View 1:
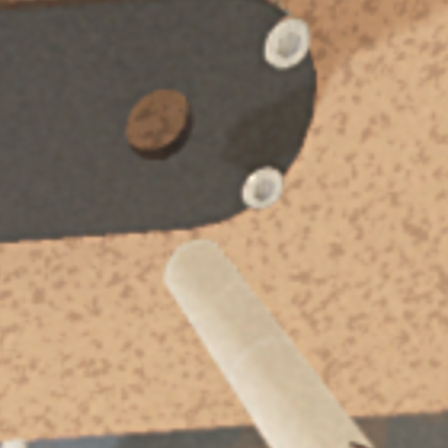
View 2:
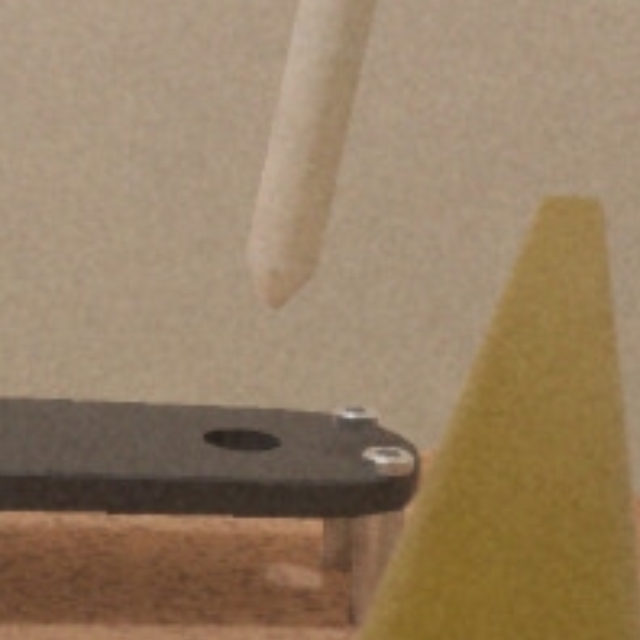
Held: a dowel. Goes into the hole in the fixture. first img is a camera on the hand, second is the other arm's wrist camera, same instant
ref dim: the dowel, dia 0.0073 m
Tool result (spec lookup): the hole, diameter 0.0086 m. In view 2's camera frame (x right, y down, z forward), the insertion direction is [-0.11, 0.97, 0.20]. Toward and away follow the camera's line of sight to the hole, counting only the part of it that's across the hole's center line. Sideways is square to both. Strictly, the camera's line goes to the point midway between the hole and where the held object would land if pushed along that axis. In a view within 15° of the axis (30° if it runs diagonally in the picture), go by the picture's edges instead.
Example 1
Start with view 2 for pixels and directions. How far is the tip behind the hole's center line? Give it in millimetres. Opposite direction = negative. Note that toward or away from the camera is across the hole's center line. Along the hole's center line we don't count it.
-8.8
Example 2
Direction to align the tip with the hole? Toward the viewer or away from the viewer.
Away
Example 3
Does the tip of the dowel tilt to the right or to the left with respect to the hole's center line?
Left
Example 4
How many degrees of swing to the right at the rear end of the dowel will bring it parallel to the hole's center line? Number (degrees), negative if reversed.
-7
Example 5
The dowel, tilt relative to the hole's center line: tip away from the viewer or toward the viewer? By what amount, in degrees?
1° away
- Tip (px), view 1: (182, 252)
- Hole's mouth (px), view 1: (160, 125)
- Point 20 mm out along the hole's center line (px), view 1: (194, 187)
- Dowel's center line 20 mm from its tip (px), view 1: (241, 336)
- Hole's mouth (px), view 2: (242, 439)
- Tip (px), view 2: (271, 305)
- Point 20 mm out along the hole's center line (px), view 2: (258, 260)
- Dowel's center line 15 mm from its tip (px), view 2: (303, 162)
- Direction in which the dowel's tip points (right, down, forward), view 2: [-0.23, 0.95, 0.20]
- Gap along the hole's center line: 16.9 mm
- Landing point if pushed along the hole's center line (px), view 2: (257, 464)
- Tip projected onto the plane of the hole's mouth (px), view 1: (156, 196)
